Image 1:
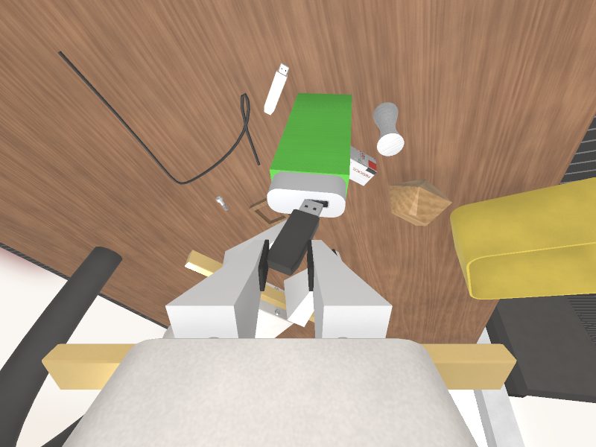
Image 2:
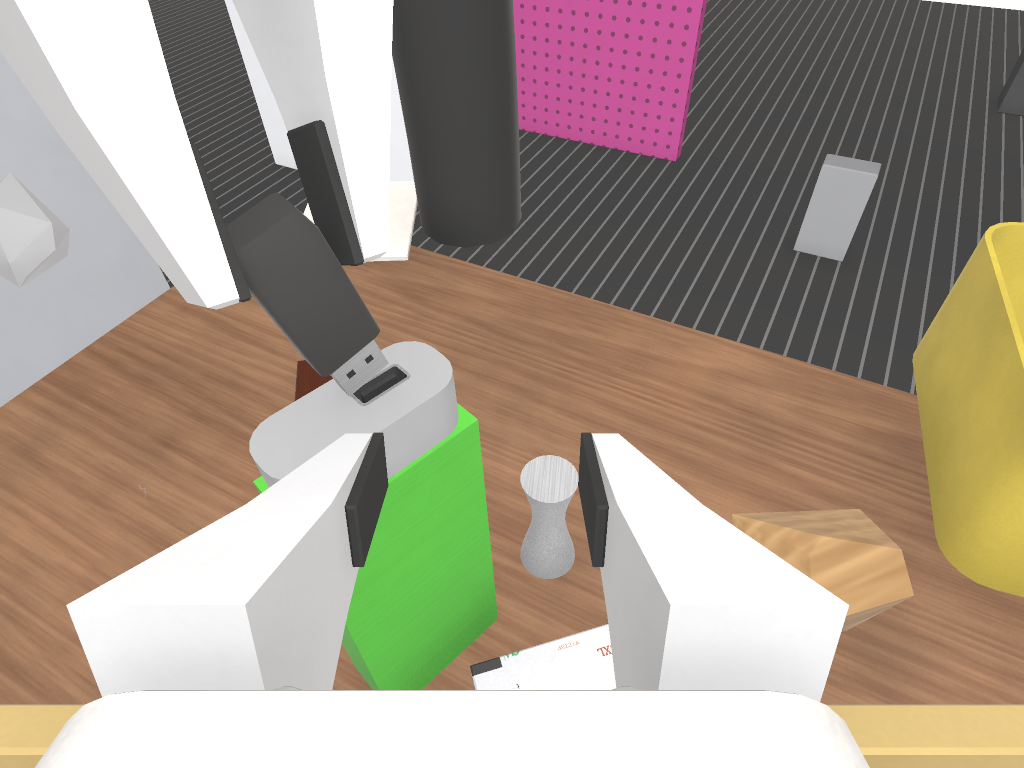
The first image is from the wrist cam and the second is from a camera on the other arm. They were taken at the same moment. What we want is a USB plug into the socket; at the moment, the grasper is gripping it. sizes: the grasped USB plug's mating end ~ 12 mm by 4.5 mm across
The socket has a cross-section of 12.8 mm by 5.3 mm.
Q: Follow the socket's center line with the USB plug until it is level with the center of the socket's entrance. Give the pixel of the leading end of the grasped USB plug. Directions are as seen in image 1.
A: x=314, y=200

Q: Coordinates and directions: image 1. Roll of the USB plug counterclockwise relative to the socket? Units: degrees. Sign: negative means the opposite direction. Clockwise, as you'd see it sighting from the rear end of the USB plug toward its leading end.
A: -2

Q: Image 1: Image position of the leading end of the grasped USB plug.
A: x=313, y=203

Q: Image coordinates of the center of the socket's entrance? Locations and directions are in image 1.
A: x=317, y=203

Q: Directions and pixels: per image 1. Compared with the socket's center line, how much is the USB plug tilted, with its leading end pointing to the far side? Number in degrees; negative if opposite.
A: -2

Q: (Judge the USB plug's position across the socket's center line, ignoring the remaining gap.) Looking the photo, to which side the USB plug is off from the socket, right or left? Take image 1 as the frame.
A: Left

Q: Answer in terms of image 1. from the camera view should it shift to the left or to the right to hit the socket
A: to the right

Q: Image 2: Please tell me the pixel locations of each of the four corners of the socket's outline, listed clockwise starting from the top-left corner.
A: x=351, y=392, x=395, y=365, x=408, y=376, x=364, y=404

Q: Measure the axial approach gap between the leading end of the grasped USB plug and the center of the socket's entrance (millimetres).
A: 2.9

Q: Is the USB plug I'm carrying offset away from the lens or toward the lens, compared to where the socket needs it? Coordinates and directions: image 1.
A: It's offset toward the lens.

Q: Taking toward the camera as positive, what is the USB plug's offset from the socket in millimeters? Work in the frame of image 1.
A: 2.1 mm

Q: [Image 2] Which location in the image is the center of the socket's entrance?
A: x=380, y=384

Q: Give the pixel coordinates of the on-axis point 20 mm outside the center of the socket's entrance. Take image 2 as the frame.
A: x=363, y=319

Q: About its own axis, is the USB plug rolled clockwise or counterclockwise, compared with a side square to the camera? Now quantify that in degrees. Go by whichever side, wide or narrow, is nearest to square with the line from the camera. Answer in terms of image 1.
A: 17° counterclockwise

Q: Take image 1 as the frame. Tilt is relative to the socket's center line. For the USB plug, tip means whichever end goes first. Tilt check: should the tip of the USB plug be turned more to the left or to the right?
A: left

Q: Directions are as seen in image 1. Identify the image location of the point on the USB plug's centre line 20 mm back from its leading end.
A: x=301, y=227

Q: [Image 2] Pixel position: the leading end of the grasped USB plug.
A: x=364, y=375

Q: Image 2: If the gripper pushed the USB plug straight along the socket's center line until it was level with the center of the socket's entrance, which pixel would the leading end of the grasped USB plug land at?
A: x=367, y=383

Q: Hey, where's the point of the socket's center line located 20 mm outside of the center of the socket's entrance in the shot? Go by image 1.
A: x=314, y=227

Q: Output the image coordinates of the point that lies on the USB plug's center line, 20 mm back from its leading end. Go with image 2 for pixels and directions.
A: x=327, y=322
